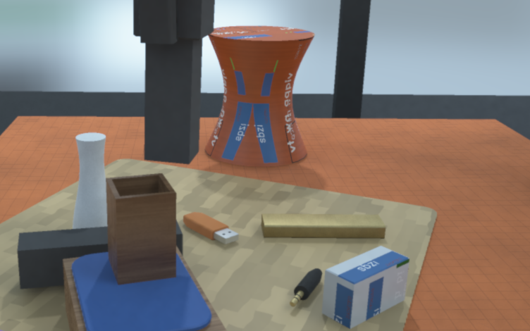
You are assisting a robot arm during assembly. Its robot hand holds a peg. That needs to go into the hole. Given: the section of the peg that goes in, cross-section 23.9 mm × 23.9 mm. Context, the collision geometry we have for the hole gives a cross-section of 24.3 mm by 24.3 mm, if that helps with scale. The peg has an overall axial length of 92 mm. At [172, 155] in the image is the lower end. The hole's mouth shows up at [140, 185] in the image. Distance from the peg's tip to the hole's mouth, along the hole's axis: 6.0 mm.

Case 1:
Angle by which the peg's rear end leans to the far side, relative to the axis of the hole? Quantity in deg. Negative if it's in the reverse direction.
1

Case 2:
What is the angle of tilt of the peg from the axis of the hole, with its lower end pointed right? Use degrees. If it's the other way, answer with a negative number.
-1

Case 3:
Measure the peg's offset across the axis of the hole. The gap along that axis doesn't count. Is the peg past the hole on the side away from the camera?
Yes

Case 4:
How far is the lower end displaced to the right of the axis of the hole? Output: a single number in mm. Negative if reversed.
16.5

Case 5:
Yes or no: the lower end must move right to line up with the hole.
no

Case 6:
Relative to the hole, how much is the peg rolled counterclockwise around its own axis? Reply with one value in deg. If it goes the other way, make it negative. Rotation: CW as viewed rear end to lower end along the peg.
-28

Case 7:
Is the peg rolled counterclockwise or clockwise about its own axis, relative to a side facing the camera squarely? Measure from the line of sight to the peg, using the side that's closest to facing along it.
clockwise
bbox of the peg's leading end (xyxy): [144, 147, 198, 164]
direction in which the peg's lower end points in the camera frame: [-0.04, 0.96, 0.29]
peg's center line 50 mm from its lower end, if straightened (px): [172, 62]
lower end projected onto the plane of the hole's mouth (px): [172, 166]
